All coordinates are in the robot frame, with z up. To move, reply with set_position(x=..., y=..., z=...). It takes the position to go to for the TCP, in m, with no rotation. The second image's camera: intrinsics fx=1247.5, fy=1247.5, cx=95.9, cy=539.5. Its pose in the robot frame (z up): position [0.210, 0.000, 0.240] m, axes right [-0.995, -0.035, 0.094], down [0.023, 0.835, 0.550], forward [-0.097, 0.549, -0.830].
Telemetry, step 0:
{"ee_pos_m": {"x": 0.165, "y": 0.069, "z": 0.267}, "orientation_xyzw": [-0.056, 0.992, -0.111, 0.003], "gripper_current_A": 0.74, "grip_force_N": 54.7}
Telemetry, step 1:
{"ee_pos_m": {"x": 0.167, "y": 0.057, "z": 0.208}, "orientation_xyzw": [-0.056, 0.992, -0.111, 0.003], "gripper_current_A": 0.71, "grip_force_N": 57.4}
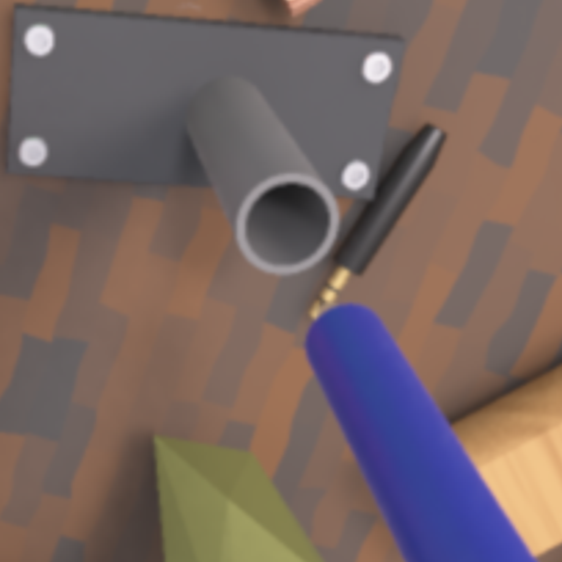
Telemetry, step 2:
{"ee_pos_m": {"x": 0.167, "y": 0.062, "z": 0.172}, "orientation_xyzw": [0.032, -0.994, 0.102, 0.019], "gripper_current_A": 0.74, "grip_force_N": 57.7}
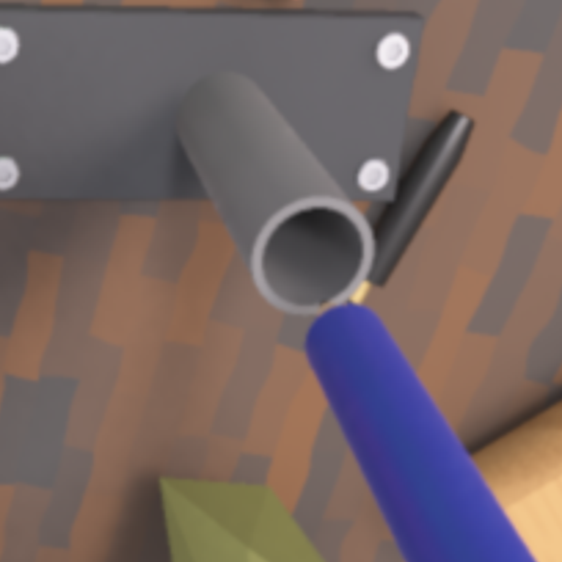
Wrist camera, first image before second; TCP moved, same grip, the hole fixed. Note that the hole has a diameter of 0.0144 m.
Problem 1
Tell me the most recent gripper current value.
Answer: 0.74 A
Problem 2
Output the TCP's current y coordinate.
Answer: 0.062
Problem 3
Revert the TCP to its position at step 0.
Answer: set_position(x=0.165, y=0.069, z=0.267)
